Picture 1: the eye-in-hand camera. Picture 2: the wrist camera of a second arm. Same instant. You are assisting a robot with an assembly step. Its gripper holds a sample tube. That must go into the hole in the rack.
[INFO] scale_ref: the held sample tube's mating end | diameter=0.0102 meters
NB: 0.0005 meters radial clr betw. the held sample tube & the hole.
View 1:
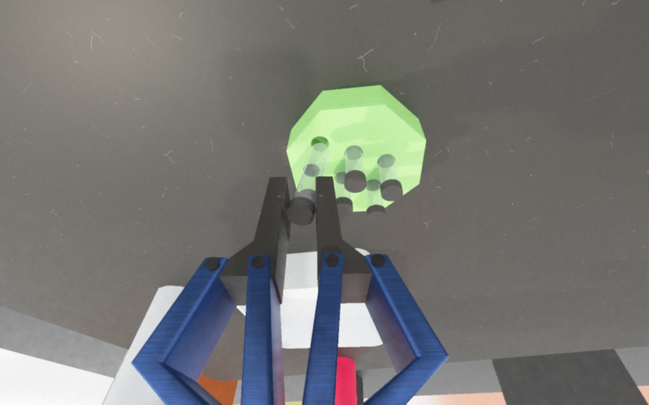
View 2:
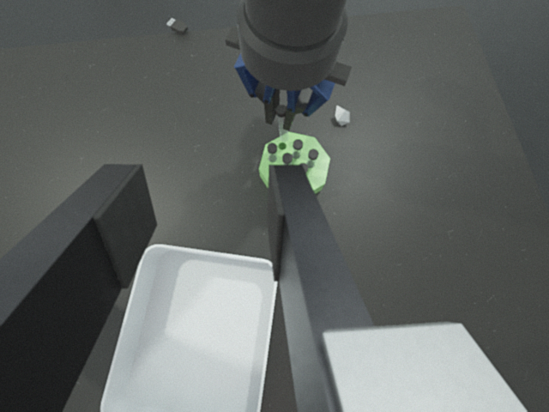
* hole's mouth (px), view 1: (320, 144)
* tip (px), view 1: (320, 150)
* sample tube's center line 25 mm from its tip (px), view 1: (312, 176)
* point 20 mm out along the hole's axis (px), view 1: (318, 164)
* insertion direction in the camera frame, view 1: [0.04, -0.72, 0.69]
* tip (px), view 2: (284, 138)
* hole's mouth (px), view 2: (282, 146)
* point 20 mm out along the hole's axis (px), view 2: (282, 138)
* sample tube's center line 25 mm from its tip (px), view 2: (283, 126)
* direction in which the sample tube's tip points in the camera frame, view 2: [0.10, 0.35, 0.93]
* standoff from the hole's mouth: 1.20 cm
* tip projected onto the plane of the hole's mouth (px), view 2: (284, 143)
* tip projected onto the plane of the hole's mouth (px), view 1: (321, 138)
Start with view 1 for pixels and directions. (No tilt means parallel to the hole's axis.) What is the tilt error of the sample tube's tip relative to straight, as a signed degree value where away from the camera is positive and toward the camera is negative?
+2.6°
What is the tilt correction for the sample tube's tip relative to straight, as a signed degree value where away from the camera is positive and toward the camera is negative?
-2.6°
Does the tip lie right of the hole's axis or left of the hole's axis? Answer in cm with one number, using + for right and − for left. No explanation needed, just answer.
0.07
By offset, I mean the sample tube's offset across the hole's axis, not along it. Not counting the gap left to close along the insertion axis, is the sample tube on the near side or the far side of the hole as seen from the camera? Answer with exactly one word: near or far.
near
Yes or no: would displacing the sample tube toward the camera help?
No
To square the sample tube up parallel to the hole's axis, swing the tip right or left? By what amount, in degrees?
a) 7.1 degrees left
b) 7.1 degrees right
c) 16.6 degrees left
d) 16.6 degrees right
a
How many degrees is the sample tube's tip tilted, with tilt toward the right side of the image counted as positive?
7.1°
